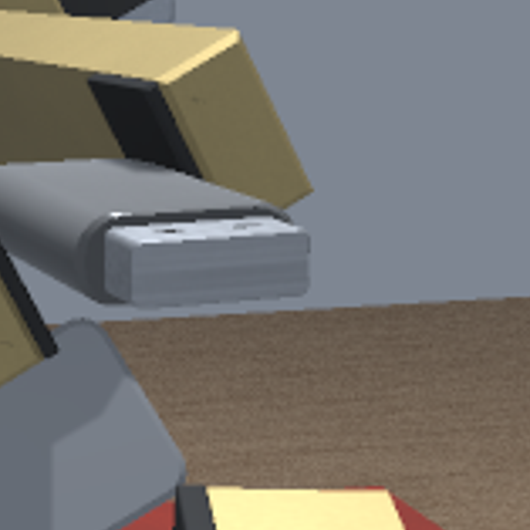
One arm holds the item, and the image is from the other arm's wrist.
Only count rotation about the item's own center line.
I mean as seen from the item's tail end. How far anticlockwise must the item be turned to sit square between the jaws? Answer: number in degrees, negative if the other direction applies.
-27
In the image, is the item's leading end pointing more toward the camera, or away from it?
toward
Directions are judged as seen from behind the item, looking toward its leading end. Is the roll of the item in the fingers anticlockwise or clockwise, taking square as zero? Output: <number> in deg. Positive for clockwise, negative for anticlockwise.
-27
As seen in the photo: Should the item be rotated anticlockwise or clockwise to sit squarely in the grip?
anticlockwise
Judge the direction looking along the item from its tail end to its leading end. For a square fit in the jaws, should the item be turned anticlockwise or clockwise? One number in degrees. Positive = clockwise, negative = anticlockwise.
27
